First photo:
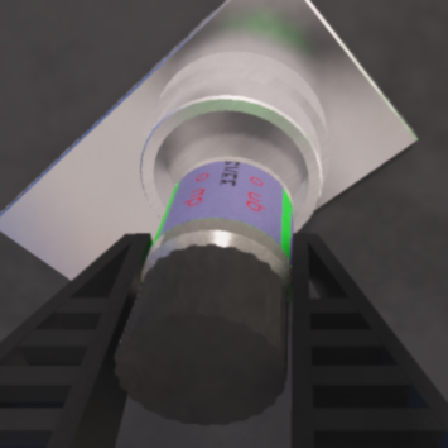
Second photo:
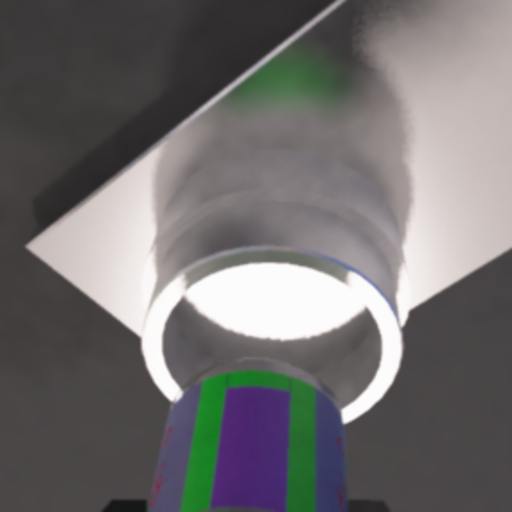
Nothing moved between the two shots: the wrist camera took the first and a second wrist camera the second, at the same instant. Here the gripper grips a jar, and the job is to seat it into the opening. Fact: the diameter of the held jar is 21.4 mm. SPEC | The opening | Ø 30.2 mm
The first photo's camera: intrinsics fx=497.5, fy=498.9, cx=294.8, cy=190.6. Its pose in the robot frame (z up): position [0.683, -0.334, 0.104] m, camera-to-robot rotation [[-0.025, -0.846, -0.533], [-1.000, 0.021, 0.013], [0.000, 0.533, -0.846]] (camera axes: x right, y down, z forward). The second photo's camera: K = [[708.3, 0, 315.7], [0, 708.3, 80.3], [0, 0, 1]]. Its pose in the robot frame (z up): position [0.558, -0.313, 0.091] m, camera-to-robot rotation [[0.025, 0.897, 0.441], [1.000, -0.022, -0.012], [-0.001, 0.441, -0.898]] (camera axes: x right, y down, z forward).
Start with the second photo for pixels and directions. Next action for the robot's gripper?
It's lined up and straight, so slide it straight in.
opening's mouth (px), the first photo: (231, 182)
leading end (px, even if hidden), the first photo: (233, 203)
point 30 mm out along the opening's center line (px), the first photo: (209, 290)
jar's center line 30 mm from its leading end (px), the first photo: (209, 333)
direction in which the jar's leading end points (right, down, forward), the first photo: [0.00, -0.53, 0.85]
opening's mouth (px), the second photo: (272, 351)
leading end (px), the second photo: (257, 408)
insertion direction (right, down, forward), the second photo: [0.00, -0.44, 0.90]
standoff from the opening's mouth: 8.4 mm
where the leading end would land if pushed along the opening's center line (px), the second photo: (262, 355)
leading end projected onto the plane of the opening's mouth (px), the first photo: (238, 179)

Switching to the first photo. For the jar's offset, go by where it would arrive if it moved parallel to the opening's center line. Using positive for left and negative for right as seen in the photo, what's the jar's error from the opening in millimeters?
-1.1 mm

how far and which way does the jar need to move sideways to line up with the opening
1.1 mm left
